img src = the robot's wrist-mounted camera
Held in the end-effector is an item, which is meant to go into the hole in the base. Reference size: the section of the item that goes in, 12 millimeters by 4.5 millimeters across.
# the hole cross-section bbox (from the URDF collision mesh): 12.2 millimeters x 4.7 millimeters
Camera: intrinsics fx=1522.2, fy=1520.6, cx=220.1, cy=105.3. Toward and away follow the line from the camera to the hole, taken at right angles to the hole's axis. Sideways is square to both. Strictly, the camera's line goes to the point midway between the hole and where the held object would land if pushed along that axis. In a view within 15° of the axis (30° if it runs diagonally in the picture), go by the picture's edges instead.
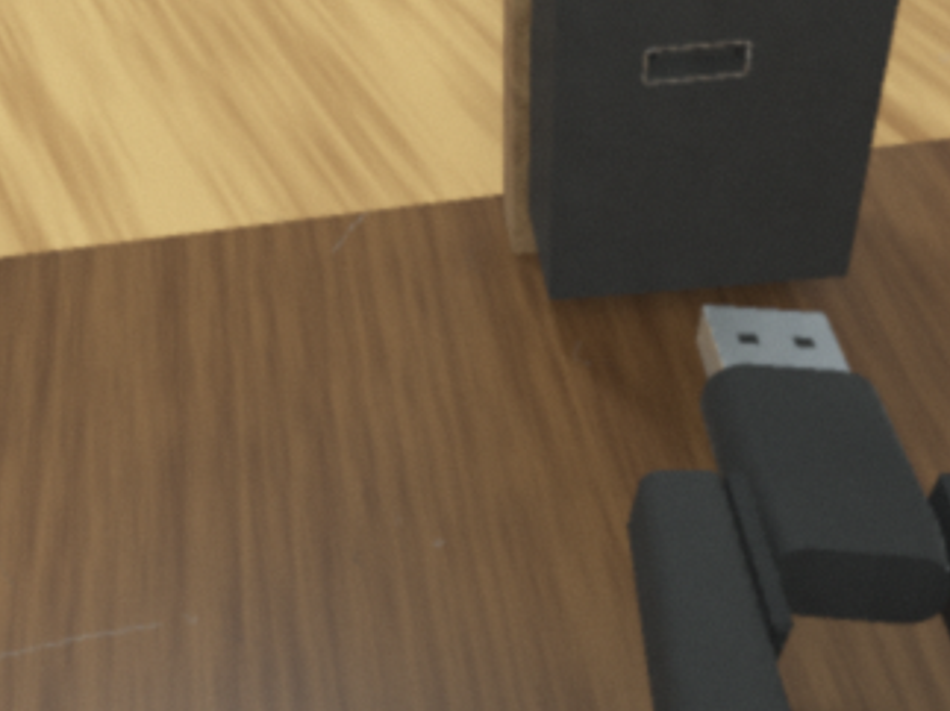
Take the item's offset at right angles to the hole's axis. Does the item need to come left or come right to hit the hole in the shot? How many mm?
Right, 4 mm
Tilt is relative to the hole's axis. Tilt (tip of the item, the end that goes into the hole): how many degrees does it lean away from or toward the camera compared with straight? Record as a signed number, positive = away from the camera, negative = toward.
14°
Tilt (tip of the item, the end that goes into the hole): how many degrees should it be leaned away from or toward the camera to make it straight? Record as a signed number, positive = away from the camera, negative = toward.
-14°
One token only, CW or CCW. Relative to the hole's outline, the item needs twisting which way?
CCW
